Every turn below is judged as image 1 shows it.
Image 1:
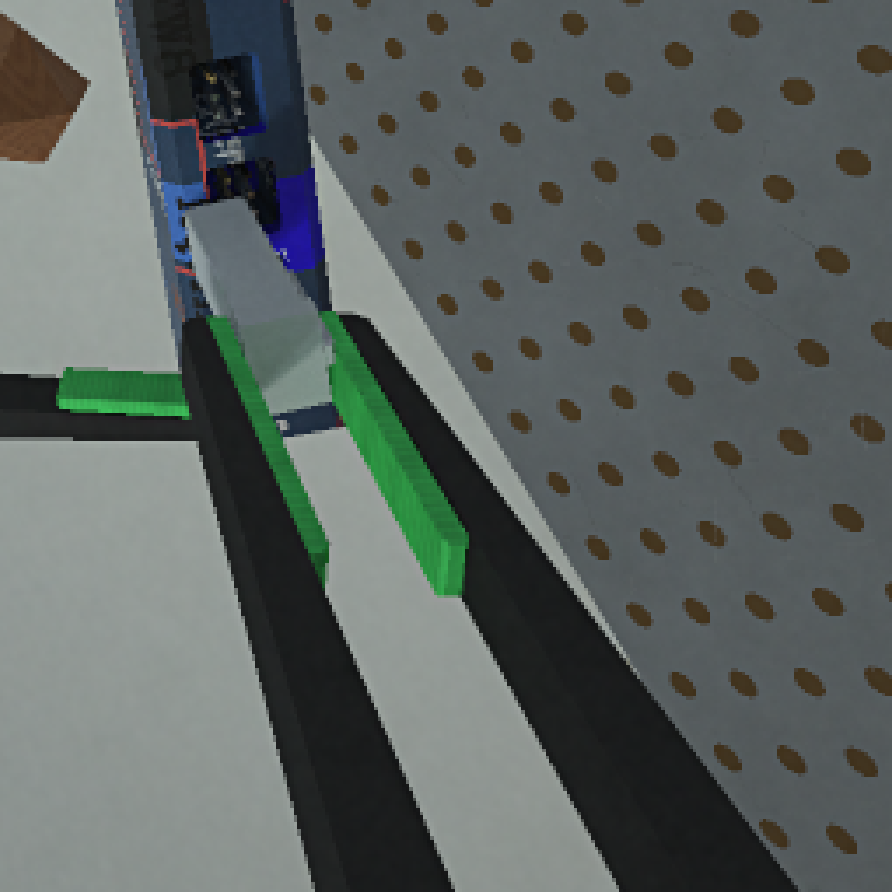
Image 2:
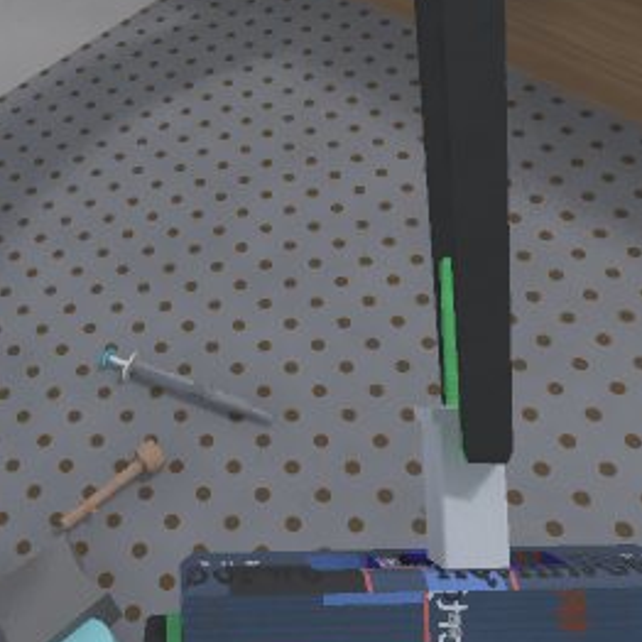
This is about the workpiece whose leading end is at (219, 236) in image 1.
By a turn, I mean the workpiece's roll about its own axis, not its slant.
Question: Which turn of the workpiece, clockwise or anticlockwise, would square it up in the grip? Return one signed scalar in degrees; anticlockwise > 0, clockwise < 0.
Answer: -12
